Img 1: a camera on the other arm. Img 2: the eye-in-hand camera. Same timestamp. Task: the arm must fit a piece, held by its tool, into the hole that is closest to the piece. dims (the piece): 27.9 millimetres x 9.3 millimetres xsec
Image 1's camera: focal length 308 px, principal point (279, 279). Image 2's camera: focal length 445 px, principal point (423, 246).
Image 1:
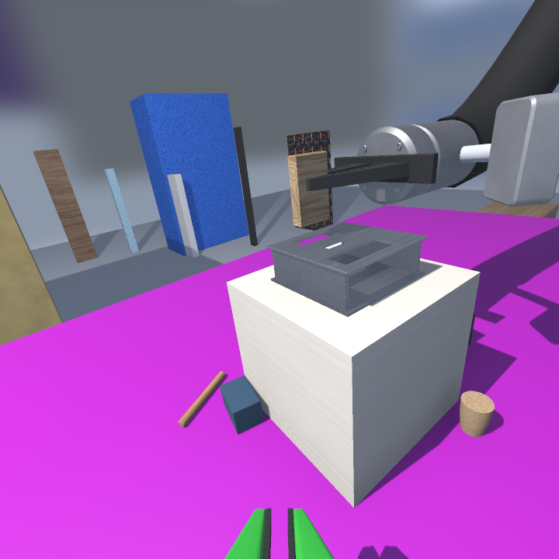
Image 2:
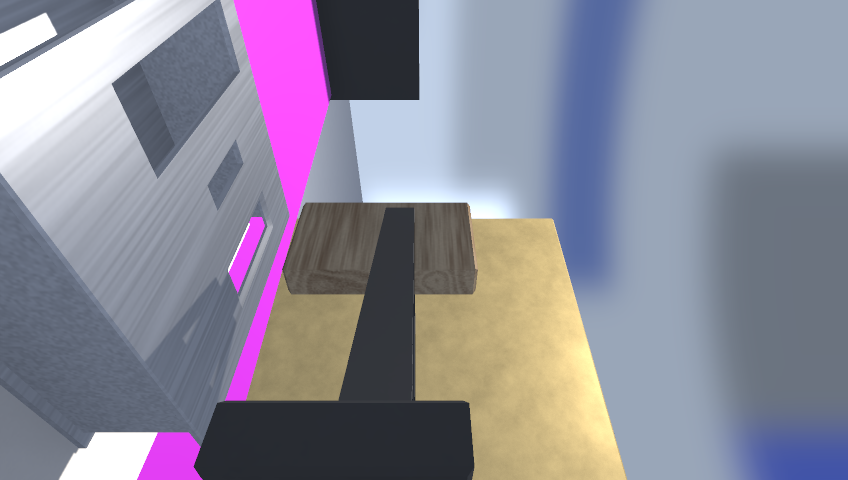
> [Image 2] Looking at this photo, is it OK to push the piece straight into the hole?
Yes. It's lined up and straight, so guide it straight in.
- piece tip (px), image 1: (311, 223)
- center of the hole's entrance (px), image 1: (312, 238)
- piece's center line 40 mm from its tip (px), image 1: (308, 167)
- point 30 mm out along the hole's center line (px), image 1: (310, 199)
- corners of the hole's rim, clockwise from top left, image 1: (294, 242), (321, 232), (331, 234), (303, 244)
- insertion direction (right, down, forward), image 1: [0.11, 0.91, 0.40]
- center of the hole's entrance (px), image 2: (252, 245)
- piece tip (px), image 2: (296, 245)
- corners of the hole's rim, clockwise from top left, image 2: (262, 199), (270, 226), (242, 297), (230, 270)
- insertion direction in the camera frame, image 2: [-1.00, 0.00, 0.00]
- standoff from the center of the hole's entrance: 12.1 mm
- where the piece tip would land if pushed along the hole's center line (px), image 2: (252, 245)
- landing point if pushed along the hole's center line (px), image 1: (312, 238)
